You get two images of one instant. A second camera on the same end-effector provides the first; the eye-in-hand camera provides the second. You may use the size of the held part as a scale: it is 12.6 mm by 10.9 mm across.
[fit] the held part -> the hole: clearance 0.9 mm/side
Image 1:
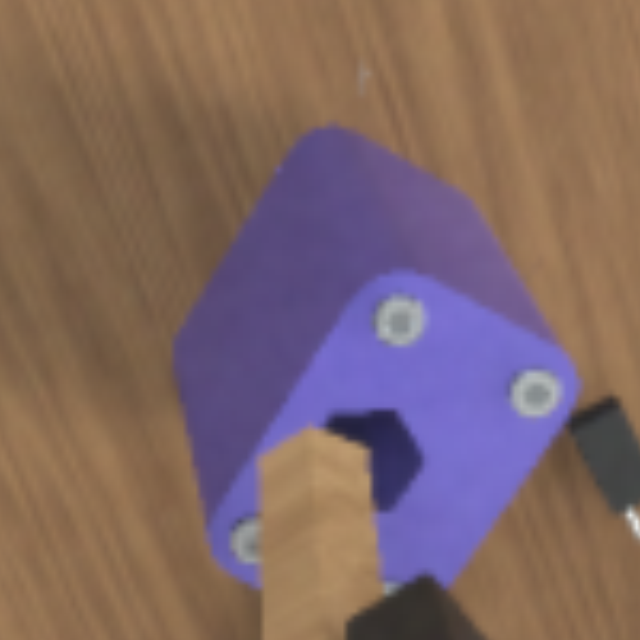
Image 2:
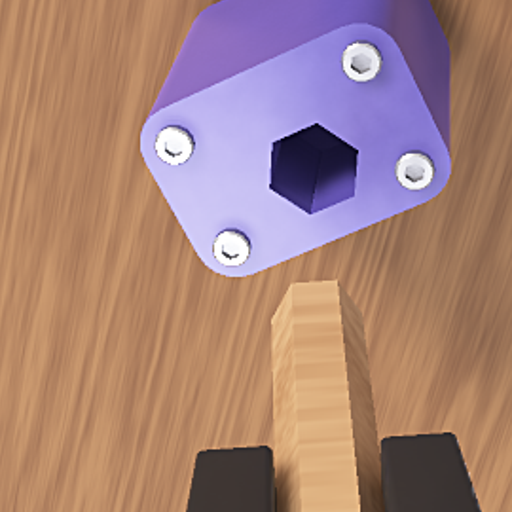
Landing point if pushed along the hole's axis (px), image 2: [327, 247]
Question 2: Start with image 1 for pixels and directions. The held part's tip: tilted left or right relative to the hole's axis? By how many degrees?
Right, 6°
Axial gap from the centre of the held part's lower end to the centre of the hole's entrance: 23 mm
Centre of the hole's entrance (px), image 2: [313, 169]
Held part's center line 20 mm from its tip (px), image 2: [322, 391]
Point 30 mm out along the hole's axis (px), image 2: [296, 256]
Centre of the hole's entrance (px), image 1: [362, 462]
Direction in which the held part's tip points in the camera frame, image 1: [-0.04, -0.49, 0.87]
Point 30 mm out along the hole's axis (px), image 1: [409, 594]
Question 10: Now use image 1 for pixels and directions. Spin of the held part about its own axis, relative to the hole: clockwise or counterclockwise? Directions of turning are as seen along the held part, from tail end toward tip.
Clockwise
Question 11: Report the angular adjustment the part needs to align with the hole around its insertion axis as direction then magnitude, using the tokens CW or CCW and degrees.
CCW 23
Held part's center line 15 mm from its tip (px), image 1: [320, 557]
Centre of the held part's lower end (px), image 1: [314, 480]
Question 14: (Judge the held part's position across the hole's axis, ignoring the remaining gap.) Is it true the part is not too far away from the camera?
Yes
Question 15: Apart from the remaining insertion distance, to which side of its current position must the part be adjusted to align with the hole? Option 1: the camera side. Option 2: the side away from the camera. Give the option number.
2
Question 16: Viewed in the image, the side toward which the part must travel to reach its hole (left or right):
Right
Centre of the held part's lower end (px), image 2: [316, 316]
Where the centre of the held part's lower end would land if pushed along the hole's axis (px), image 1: [286, 389]
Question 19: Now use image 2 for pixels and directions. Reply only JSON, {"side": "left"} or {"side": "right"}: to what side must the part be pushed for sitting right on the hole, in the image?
{"side": "left"}
